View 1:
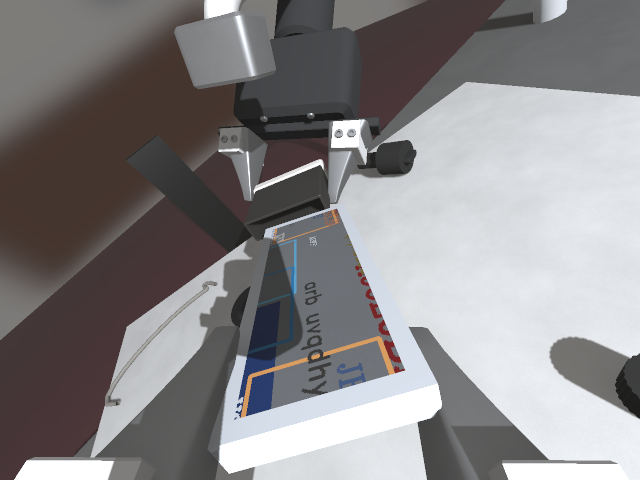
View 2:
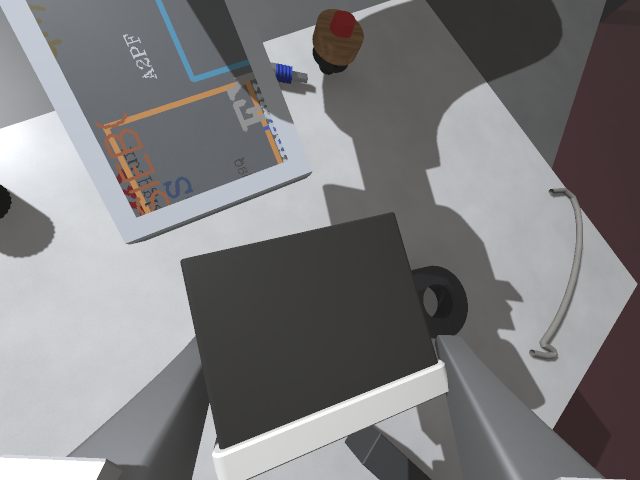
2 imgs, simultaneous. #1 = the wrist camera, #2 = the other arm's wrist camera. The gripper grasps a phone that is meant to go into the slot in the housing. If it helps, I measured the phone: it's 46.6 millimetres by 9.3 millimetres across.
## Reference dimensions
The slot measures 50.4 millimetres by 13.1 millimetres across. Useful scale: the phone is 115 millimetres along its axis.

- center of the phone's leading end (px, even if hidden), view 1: (307, 223)
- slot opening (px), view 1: (286, 219)
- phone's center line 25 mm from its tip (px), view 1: (308, 241)
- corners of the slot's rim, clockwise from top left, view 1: (246, 225), (319, 197), (327, 214), (257, 239)
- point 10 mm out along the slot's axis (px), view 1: (284, 229)
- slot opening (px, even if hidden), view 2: (293, 238)
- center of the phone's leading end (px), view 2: (227, 208)
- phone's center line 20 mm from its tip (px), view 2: (192, 131)
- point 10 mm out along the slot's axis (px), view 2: (284, 202)
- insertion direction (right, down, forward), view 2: [0.25, 0.96, -0.09]
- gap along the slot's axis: 11.4 mm
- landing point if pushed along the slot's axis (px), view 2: (237, 250)
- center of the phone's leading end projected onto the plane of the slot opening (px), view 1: (307, 211)
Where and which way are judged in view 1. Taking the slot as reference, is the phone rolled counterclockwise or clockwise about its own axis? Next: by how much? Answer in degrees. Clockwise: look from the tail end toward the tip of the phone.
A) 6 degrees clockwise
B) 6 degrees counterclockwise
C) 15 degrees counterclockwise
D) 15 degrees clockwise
A
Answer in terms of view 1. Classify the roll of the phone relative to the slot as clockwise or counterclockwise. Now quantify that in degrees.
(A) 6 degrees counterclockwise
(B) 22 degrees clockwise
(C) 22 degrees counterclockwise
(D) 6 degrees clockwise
D
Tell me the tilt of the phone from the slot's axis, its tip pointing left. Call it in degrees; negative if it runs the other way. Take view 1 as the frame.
2
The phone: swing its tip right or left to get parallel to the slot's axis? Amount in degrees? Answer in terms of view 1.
2 degrees right
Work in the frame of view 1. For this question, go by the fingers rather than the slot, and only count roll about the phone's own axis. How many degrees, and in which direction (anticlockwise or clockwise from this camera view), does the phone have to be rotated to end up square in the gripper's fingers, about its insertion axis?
18°, clockwise
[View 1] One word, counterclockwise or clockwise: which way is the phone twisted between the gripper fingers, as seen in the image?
counterclockwise
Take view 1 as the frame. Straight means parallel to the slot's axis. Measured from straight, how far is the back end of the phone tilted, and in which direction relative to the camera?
16°, toward the camera
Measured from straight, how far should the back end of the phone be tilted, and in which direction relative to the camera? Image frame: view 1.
16°, away from the camera
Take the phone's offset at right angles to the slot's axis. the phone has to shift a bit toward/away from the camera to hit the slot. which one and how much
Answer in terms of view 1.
away, 8.0 mm
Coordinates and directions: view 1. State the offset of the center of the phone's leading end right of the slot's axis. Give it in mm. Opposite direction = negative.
12.5
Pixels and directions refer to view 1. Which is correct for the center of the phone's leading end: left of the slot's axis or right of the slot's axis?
right
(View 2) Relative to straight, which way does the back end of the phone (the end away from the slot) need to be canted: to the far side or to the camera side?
Far side
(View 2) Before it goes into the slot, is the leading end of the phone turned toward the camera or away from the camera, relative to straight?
away
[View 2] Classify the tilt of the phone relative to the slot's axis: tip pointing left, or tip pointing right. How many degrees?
10 degrees right
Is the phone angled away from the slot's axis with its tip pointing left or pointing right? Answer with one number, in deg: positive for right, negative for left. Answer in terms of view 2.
10
